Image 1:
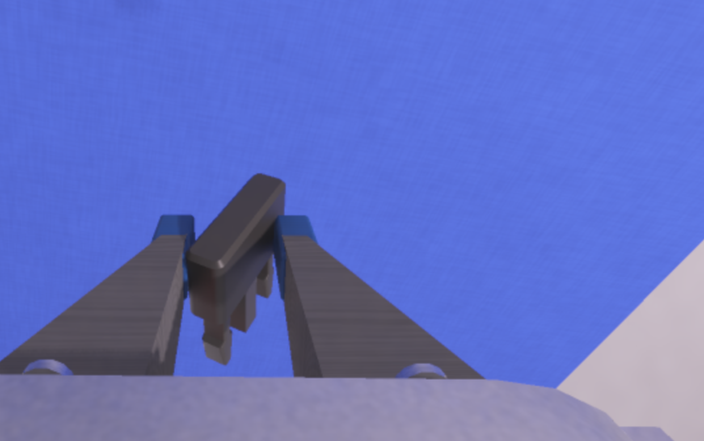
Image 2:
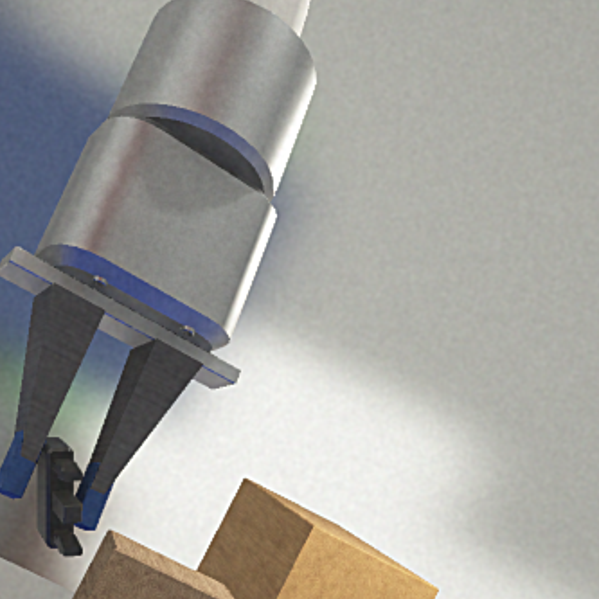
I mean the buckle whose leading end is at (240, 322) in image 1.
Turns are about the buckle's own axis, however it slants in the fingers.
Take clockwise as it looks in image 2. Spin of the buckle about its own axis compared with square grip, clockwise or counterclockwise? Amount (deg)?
28 degrees counterclockwise
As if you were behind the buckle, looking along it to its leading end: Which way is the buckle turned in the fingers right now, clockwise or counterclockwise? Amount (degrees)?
28 degrees clockwise
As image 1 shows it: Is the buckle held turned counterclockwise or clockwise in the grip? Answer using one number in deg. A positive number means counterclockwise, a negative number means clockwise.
-28
